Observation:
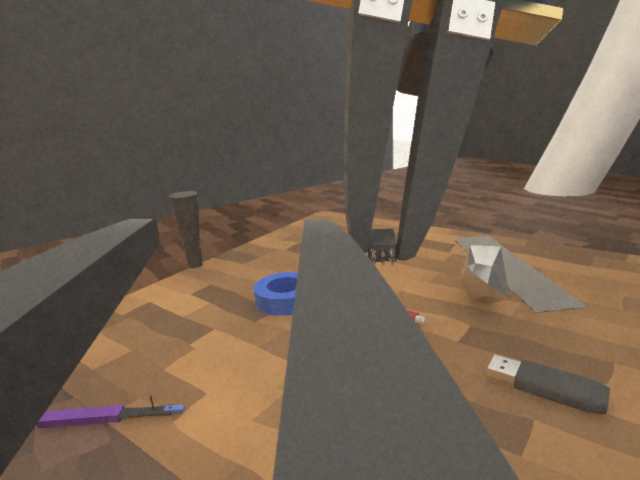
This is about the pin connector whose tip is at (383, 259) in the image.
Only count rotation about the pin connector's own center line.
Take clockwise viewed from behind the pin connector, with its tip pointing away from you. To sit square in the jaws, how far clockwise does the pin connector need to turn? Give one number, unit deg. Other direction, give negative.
-14
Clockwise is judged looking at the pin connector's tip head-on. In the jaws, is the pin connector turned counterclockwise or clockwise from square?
counterclockwise
